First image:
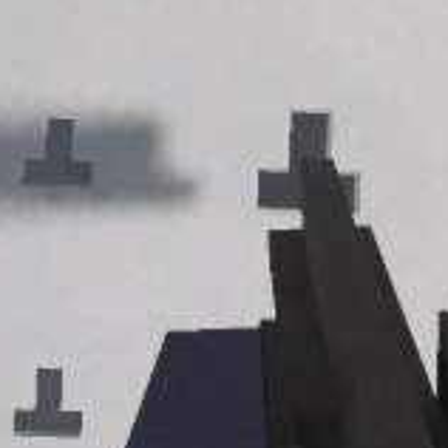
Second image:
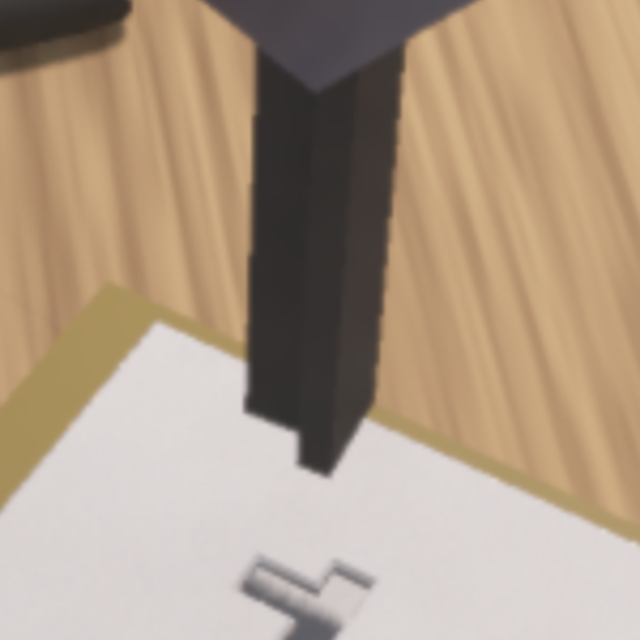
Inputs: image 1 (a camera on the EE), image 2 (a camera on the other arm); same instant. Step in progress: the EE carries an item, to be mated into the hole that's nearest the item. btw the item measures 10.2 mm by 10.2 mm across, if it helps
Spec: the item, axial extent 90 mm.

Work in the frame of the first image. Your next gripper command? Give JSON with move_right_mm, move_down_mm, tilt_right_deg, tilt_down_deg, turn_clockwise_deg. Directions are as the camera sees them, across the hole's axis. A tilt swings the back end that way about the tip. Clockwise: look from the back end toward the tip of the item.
{"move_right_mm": 0.3, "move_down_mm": 0.3, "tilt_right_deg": 0, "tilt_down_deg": 0, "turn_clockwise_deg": 5}
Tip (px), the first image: [318, 210]
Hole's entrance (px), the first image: [307, 162]
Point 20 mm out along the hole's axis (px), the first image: [317, 197]
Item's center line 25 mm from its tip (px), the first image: [333, 270]
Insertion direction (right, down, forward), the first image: [-0.01, 0.01, 1.00]
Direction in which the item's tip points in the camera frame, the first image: [-0.01, 0.01, 1.00]
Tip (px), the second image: [301, 420]
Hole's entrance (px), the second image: [296, 596]
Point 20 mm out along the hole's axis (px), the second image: [303, 472]
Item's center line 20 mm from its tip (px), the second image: [310, 273]
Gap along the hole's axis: 28.0 mm
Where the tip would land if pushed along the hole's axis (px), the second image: [292, 597]
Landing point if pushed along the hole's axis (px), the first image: [305, 159]
